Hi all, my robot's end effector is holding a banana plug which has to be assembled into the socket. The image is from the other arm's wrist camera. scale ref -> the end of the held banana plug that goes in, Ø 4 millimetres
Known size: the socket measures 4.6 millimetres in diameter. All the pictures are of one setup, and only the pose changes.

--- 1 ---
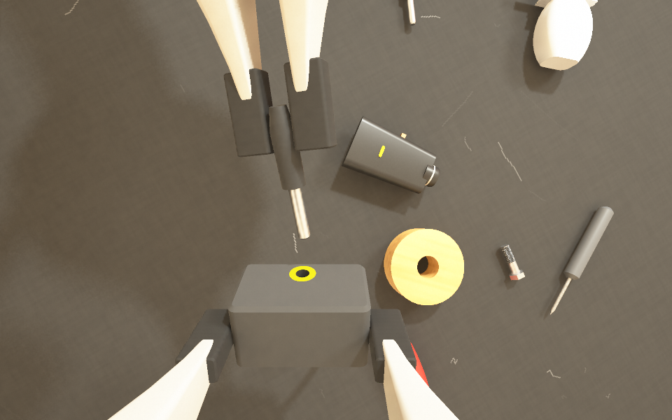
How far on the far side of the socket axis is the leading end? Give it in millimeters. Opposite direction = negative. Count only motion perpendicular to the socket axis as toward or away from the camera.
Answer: +3
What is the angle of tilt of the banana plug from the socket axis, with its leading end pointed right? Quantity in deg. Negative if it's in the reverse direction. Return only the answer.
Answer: +8
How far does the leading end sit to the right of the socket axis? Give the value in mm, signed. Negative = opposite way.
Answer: +1

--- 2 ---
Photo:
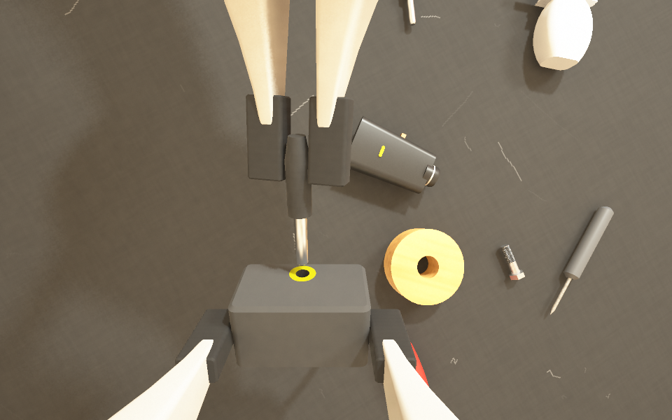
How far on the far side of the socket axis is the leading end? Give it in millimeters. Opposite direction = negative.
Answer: 0
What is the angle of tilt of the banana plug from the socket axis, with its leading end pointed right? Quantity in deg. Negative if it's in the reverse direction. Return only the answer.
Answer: 0
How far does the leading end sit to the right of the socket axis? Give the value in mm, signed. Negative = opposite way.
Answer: 0

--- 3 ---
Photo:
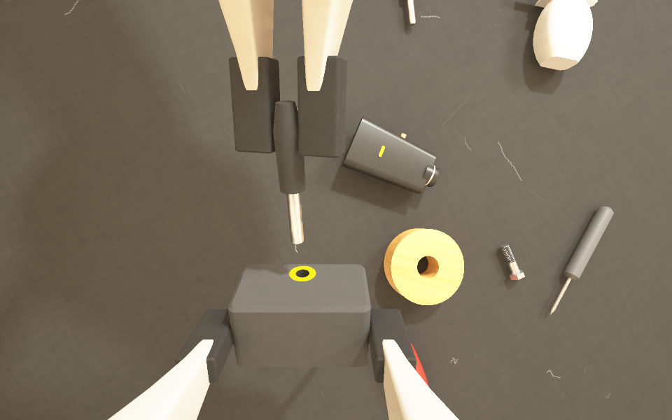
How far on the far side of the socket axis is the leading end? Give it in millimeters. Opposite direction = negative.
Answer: -3
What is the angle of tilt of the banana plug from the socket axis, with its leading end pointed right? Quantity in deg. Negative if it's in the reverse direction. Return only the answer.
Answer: +2
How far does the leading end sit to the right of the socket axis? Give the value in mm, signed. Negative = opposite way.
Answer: -1

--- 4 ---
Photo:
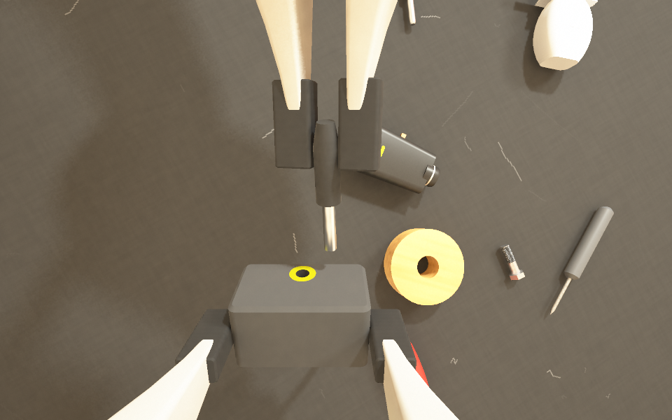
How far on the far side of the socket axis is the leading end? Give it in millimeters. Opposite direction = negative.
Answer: +1
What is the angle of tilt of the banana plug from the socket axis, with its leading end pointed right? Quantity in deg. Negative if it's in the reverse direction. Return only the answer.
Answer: +2
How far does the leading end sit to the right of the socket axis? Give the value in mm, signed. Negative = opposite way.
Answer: +9

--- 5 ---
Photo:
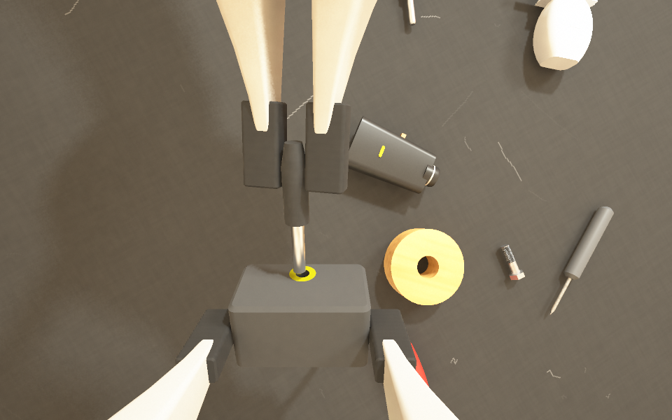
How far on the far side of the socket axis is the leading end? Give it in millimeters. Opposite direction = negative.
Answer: -3
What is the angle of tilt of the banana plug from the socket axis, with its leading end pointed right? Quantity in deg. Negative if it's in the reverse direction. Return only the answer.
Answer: 0
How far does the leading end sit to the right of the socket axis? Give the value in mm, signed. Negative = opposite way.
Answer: -1

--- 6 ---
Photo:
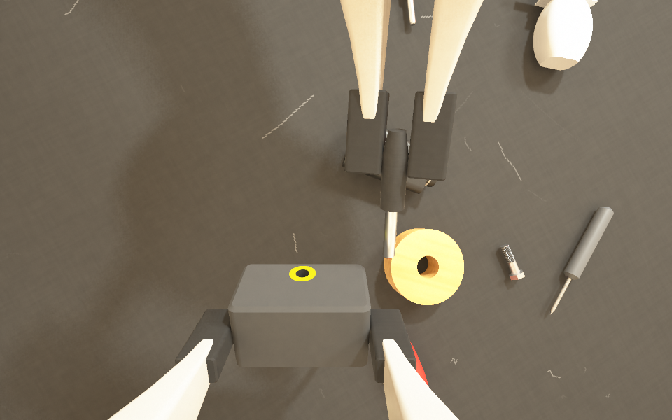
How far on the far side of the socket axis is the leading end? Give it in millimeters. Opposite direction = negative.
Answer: +4
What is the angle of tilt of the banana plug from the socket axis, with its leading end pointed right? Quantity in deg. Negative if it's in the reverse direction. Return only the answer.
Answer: 0
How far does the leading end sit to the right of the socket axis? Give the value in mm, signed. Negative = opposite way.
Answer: +29

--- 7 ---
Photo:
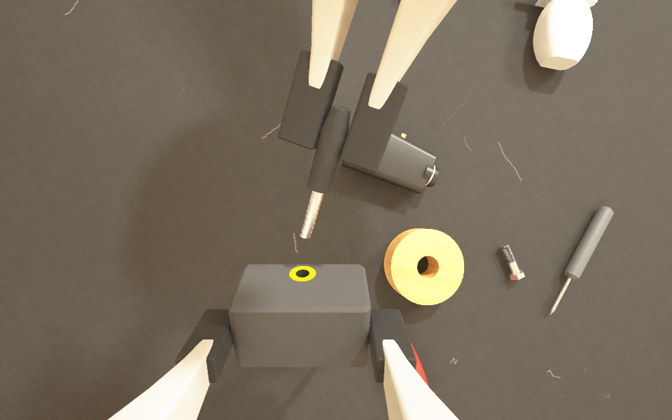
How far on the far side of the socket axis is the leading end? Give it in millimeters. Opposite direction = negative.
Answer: +1
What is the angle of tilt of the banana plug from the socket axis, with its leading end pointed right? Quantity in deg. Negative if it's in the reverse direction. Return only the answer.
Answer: -15
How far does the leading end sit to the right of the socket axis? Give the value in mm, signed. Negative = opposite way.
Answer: +1

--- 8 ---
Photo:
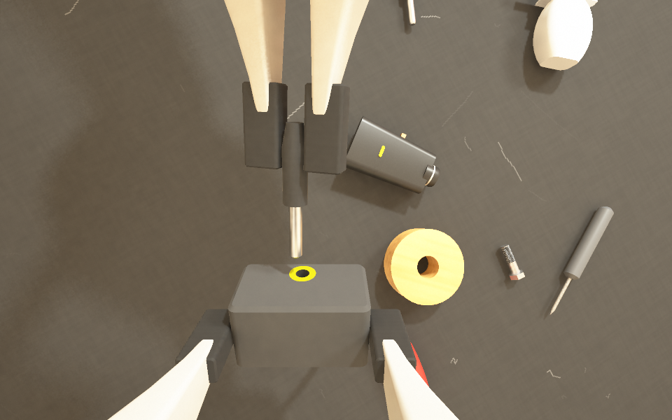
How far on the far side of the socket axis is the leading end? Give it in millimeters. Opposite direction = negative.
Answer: -1
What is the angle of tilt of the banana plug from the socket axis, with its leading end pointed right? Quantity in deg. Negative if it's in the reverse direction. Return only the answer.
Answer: -2
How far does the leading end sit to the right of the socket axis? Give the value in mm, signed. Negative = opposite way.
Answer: -2
